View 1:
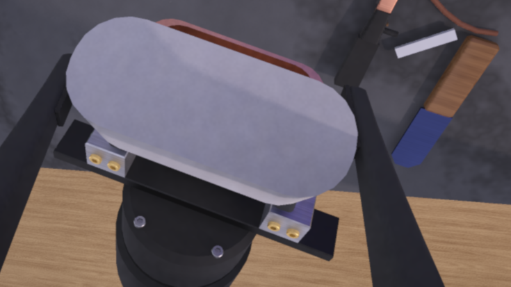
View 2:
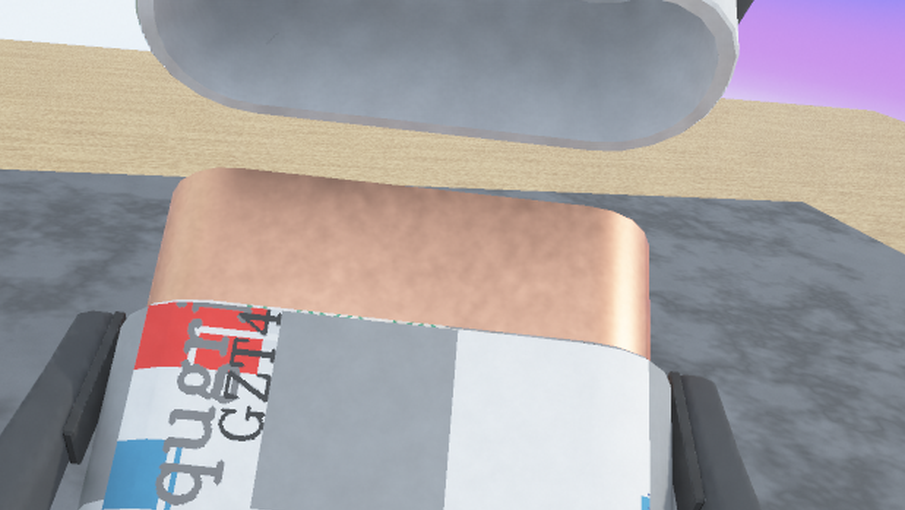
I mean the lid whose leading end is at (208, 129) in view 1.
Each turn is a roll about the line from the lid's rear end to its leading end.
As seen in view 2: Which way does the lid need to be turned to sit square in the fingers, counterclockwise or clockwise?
Clockwise

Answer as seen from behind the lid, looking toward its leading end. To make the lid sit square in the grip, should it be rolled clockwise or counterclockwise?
Counterclockwise

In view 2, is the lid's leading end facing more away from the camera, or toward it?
Toward
